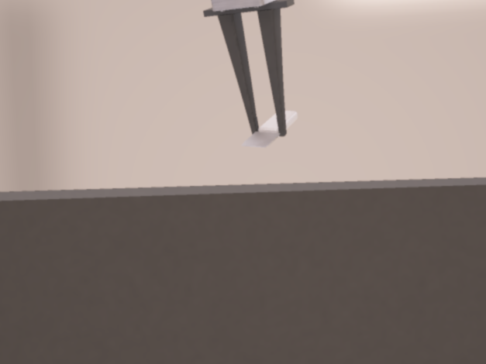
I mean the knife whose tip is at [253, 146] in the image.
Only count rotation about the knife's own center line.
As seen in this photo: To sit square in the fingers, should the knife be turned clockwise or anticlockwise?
anticlockwise

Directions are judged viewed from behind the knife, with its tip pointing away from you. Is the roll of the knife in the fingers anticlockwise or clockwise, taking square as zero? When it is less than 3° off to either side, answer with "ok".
anticlockwise

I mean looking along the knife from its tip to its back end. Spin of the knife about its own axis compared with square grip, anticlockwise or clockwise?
clockwise

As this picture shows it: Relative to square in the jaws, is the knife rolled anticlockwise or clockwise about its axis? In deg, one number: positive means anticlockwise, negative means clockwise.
-6
